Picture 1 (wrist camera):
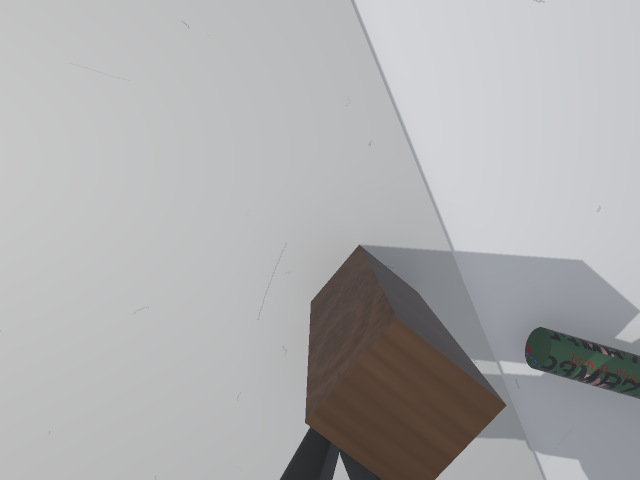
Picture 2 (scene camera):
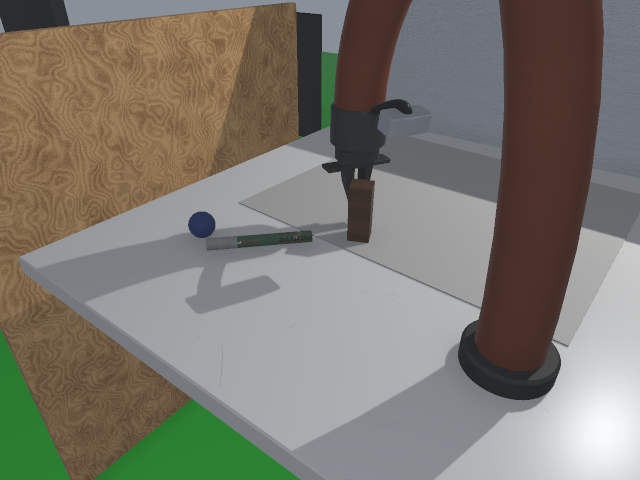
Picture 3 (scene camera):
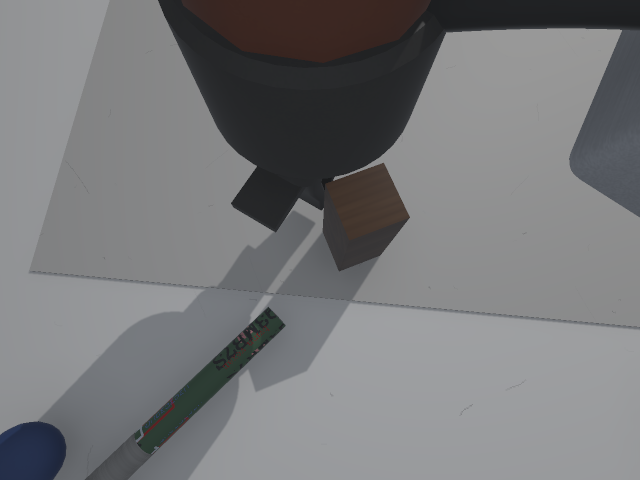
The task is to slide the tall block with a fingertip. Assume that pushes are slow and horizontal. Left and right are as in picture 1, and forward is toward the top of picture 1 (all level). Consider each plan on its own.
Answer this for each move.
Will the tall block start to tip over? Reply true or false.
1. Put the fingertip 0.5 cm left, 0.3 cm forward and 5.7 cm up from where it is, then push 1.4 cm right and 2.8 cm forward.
true
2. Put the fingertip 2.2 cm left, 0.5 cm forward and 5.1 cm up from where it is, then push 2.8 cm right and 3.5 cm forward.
true
